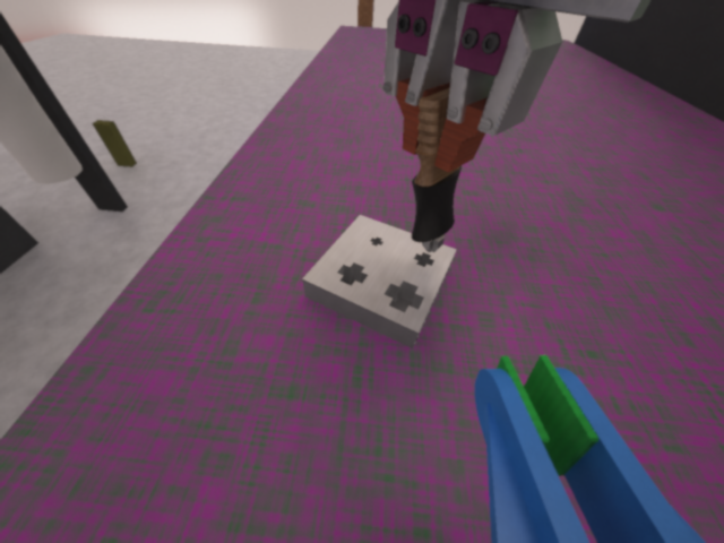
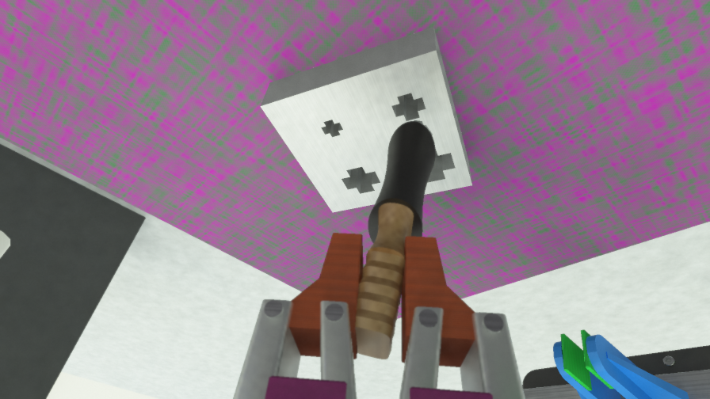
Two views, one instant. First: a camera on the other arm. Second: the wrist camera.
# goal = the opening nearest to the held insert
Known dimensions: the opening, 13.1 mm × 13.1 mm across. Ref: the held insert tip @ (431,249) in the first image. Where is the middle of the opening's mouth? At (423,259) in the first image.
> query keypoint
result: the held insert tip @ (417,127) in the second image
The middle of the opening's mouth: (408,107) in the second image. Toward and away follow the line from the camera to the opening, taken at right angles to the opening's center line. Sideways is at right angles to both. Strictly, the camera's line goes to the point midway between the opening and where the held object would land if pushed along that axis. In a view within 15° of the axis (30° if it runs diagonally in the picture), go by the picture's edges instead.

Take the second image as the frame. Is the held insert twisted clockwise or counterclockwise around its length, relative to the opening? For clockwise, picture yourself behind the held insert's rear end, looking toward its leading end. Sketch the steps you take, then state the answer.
Across its leading end, its midline runs from (409,126) to (425,128)
Matched to the opening, that would run from (409,128) to (425,125)
So it's rolled about 20° clockwise
So: clockwise

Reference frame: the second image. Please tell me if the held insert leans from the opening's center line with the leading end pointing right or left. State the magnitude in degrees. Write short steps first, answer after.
Leading end at (417,127)
50 mm back along its center line: (395,229)
If it were straight, that would be at (420,227)
The difference has a component of 25.9 px left
At about 3.16 px/mm, that's 25.9 / 3.16 = 8.2 mm
Its rear end leans asin(8.2 / 50) = 9° that way, so its leading end points right
So: right, 9 degrees

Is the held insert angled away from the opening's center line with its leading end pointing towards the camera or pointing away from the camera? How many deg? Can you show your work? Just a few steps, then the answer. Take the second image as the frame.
If it were straight, the held insert would be seen about 39° from end-on
It's seen about 42° from end-on
Its rear end leans 42 - 39 = 3° away from the camera, so its leading end points towards the camera
So: towards, 3 degrees
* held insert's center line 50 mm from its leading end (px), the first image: (437,175)
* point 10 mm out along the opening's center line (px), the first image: (427,248)
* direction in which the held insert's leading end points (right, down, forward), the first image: [0.11, 0.73, 0.67]
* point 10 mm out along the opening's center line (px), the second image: (408,122)
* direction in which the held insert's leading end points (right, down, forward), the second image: [0.25, -0.77, 0.59]
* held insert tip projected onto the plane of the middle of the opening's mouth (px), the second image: (417,108)
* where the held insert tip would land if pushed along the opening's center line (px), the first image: (427,262)
